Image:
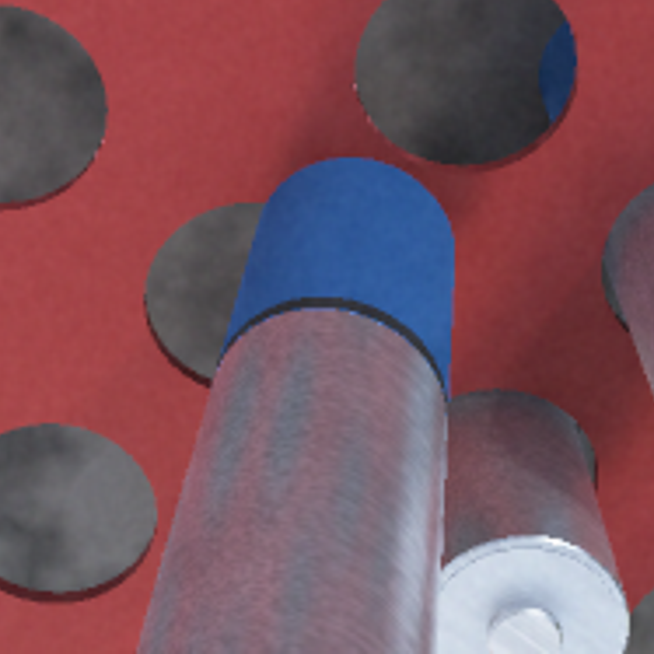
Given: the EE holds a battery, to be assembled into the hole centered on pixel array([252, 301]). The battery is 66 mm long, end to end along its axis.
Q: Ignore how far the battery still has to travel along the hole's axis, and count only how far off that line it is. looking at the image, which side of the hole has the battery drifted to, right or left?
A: right
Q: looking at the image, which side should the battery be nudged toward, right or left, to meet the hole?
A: left
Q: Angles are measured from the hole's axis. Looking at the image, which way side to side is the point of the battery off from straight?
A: Right
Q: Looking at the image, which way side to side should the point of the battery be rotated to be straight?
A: Left
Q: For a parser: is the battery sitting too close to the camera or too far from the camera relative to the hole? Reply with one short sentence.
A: It is too close to the camera.
